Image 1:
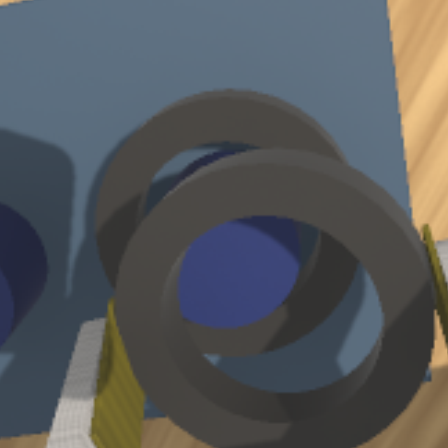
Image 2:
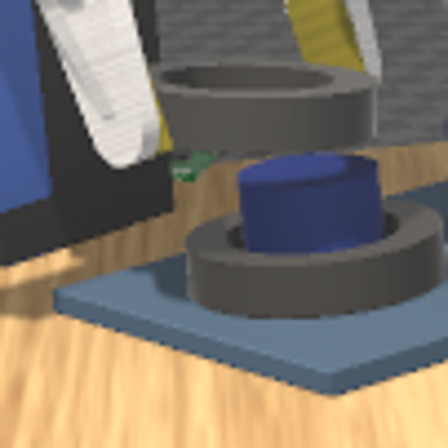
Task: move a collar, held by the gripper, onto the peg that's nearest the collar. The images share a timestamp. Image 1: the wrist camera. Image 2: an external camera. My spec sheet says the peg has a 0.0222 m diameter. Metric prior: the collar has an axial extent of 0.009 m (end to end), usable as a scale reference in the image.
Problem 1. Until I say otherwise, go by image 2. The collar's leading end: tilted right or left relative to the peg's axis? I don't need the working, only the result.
Left
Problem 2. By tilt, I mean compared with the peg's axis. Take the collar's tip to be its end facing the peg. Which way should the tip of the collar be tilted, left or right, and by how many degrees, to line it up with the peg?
Right, 6 degrees
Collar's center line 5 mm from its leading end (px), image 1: [273, 313]
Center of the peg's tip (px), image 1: [221, 255]
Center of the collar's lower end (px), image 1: [279, 299]
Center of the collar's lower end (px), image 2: [245, 132]
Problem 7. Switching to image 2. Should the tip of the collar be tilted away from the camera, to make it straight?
Yes
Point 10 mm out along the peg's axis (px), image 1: [214, 279]
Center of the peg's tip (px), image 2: [307, 170]
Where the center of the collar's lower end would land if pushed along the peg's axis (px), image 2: [248, 175]
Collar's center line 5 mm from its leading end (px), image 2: [245, 100]
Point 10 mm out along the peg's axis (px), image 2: [302, 107]
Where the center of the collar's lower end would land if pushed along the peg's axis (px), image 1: [281, 281]
